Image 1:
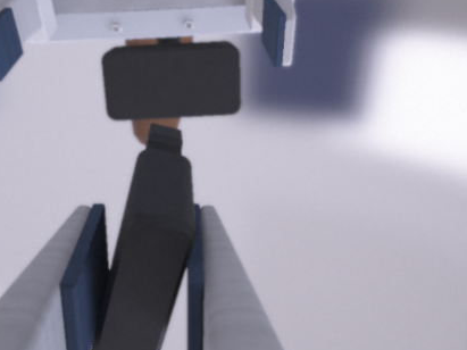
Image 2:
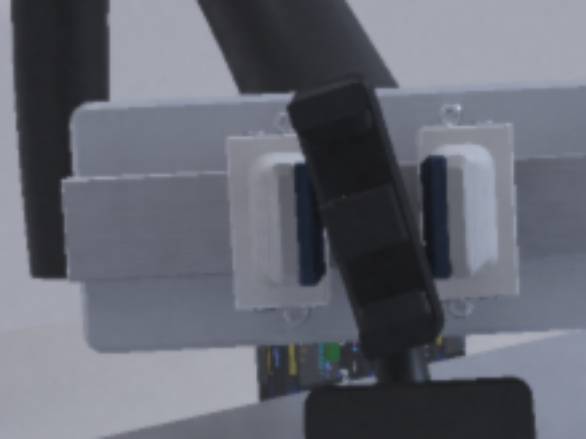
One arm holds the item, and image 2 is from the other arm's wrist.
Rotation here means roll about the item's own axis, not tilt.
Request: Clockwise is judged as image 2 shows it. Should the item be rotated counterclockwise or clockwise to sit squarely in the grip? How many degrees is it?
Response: Clockwise, 14°
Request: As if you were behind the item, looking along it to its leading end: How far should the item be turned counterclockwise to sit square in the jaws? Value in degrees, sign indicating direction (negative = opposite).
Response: 14
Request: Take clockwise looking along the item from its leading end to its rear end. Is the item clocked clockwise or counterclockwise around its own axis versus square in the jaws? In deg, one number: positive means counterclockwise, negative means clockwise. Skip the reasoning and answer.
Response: 14
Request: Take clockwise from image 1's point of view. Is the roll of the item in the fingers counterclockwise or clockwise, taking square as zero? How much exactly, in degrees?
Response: Clockwise, 14°
